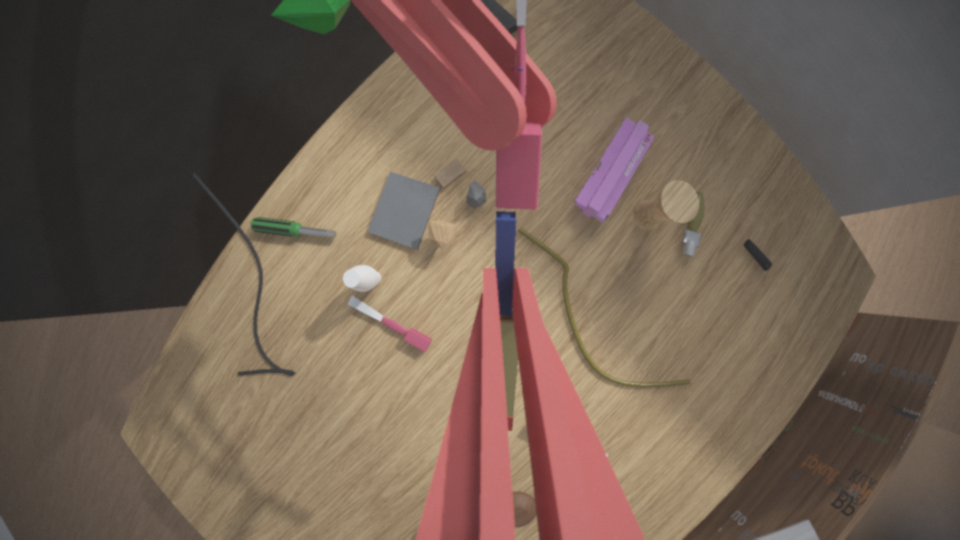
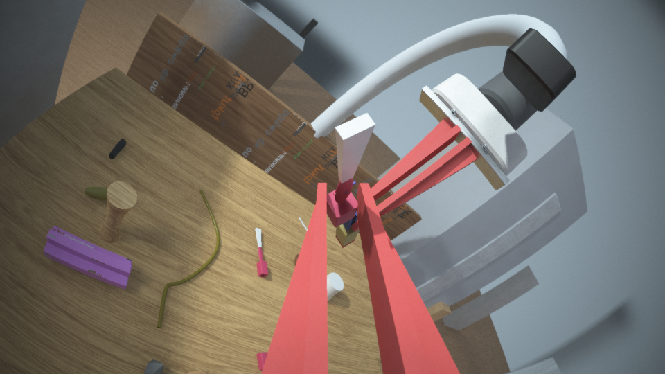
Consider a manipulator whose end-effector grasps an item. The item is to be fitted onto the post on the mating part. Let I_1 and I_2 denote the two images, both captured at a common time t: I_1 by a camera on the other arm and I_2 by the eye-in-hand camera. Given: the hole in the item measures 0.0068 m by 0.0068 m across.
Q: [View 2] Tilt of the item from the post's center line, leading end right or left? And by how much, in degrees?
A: left, 2°
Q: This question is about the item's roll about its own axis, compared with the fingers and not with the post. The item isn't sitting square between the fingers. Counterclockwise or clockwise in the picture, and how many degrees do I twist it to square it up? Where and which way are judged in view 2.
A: Clockwise, 29°
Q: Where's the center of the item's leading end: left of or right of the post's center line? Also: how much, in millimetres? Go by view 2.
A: left, 7.3 mm
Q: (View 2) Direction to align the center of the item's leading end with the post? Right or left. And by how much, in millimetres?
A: right, 7.3 mm
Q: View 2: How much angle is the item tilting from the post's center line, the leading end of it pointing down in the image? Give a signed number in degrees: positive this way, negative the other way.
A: 1
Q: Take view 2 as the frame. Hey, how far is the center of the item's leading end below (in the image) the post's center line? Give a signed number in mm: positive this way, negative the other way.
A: 0.5
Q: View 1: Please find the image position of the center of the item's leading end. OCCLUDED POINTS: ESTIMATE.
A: [516, 200]
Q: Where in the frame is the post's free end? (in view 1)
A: [505, 215]
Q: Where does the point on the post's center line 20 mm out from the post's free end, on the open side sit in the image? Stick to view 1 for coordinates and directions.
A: [507, 153]
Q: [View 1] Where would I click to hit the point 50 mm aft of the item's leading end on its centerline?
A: [520, 40]
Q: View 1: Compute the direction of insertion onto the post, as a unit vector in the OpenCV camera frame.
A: [0.01, 0.83, 0.56]
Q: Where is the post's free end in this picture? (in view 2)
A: [351, 213]
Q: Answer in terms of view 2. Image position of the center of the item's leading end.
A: [339, 213]
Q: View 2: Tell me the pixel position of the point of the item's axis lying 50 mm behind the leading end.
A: [345, 182]
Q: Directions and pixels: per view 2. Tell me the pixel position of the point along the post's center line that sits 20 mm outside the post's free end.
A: [354, 204]
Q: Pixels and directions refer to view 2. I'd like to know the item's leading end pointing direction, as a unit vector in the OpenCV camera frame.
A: [-0.02, 0.34, 0.94]
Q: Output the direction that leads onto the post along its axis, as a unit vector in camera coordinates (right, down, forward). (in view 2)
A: [0.01, 0.32, 0.95]
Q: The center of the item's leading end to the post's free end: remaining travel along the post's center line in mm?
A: 2.4 mm
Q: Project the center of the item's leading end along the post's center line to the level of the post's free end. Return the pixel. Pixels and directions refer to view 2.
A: [339, 214]
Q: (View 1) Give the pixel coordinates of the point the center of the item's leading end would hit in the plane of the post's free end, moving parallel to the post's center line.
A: [516, 206]
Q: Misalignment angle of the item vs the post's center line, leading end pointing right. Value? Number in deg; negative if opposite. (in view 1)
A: 0
